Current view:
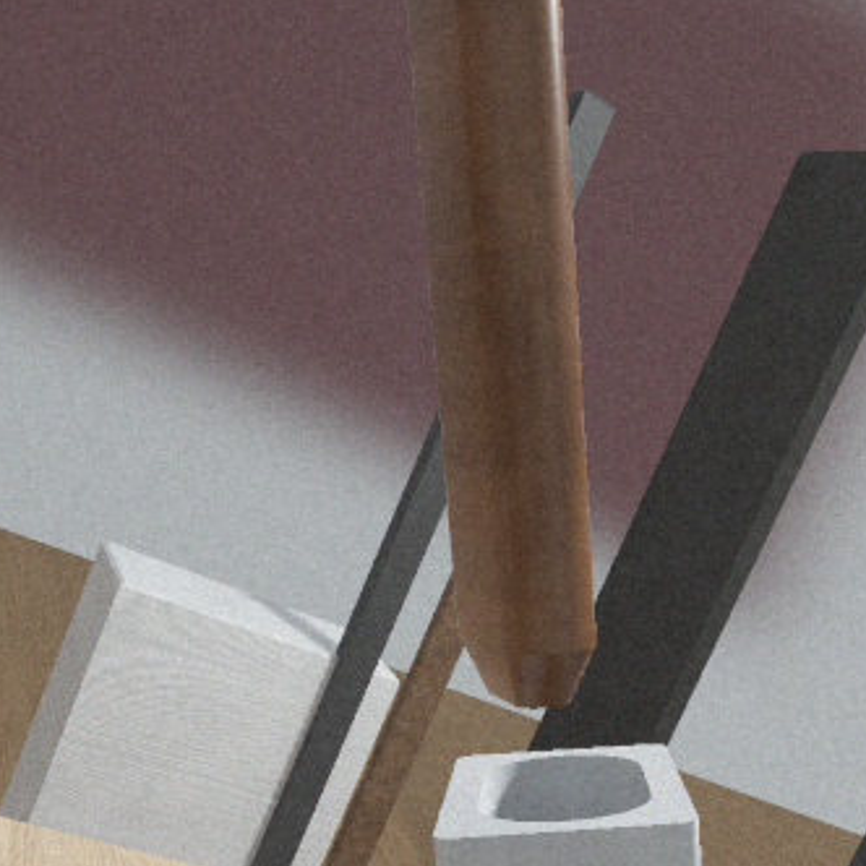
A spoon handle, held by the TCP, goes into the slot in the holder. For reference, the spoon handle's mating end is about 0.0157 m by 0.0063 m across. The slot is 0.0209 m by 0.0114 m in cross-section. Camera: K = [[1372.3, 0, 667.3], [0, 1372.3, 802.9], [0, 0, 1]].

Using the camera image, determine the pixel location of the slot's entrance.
(564, 785)
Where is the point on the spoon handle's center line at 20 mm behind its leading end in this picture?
(506, 389)
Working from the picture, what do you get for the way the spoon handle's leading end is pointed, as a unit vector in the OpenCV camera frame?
[0.04, 0.96, 0.27]
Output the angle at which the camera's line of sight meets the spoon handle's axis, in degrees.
79
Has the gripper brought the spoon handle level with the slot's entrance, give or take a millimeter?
no
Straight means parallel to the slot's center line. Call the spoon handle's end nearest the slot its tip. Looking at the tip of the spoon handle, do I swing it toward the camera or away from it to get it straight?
Toward
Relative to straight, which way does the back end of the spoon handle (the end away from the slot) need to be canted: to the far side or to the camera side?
Far side
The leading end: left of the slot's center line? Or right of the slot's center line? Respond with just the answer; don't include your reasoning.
left
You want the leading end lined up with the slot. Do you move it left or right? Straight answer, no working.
right
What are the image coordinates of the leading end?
(528, 696)
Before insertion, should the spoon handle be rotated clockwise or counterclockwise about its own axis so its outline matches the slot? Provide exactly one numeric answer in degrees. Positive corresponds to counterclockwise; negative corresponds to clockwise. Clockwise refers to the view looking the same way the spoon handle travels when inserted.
-19
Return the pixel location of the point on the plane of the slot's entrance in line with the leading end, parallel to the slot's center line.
(534, 787)
